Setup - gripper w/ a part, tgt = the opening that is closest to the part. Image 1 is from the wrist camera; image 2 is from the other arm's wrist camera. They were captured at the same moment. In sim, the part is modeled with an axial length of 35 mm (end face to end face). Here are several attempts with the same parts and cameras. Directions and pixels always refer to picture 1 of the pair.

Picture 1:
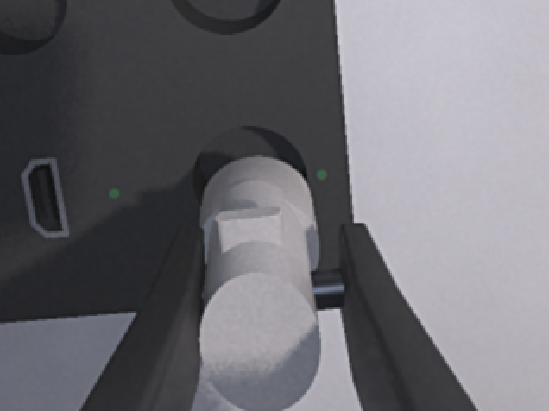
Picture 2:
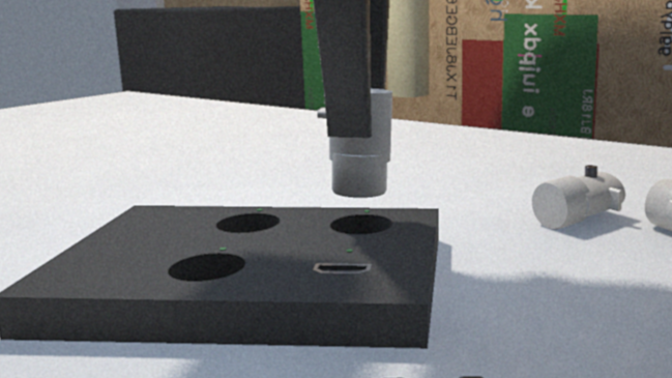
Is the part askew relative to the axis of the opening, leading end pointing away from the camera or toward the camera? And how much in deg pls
Toward, 2°
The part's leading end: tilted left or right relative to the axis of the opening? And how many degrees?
Left, 3°
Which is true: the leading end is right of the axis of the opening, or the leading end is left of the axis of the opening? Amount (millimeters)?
Right, 2 mm
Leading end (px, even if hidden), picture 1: [257, 204]
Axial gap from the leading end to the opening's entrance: 11 mm

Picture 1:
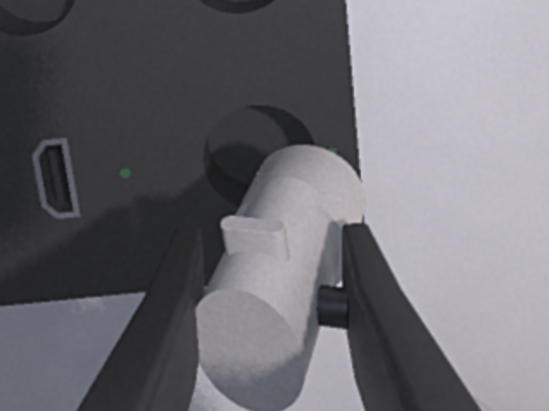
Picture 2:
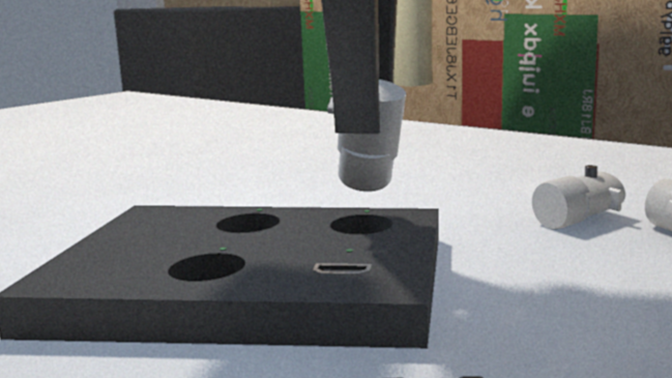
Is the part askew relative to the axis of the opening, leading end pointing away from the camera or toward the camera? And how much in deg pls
Toward, 10°
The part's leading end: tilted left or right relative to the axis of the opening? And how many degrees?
Right, 18°
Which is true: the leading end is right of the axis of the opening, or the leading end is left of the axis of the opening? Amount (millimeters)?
Right, 9 mm
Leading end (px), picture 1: [311, 190]
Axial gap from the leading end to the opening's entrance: 15 mm
